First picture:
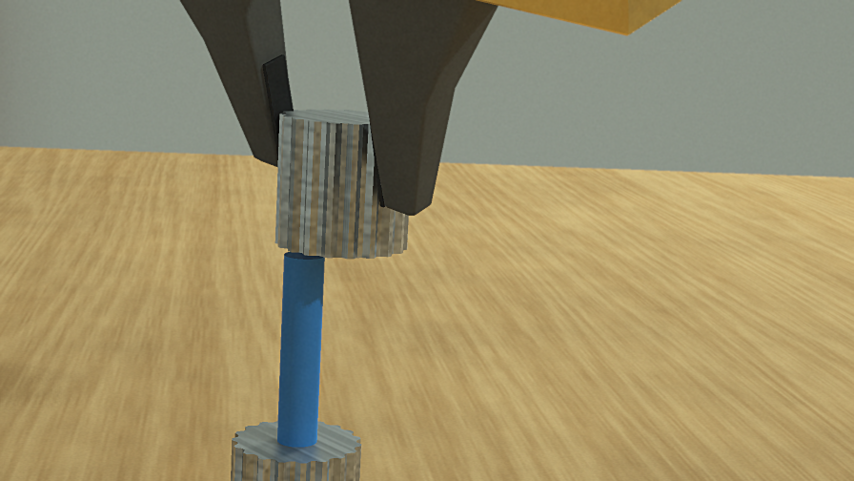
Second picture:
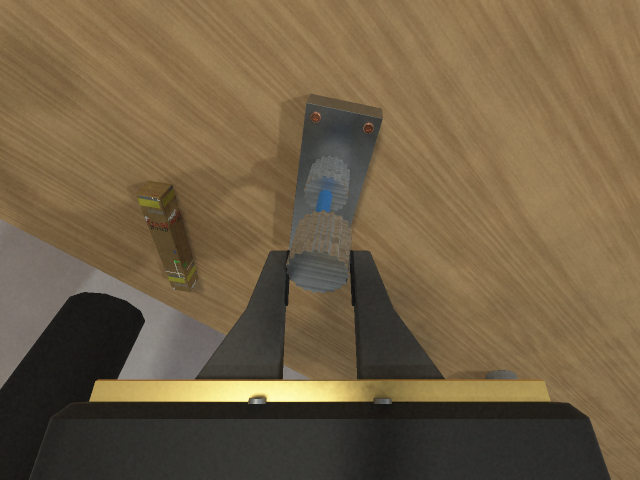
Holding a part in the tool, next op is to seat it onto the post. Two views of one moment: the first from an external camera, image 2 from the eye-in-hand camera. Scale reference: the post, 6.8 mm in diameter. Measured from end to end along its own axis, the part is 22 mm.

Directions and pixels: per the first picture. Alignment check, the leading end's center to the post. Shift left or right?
left
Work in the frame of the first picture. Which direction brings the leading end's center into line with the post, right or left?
left
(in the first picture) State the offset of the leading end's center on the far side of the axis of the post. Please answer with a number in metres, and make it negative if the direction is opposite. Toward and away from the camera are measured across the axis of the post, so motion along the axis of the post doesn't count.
0.0017
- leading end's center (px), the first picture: (341, 245)
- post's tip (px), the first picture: (304, 255)
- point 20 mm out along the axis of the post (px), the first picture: (309, 135)
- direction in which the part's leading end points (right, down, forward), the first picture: [-0.06, 0.98, 0.19]
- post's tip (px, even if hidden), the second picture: (316, 239)
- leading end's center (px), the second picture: (324, 232)
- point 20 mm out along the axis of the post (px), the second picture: (309, 275)
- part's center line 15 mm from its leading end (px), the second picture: (319, 259)
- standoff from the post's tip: 0.0016 m
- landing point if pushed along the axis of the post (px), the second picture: (324, 230)
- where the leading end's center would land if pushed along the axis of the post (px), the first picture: (340, 254)
